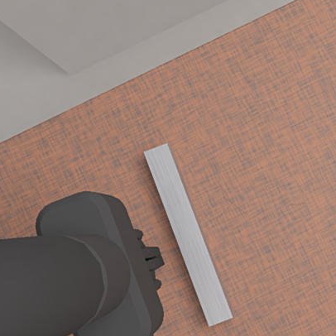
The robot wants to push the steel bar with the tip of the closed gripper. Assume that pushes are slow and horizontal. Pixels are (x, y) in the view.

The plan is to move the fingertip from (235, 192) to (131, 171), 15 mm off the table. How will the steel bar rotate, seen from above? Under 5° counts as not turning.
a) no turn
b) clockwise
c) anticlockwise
c
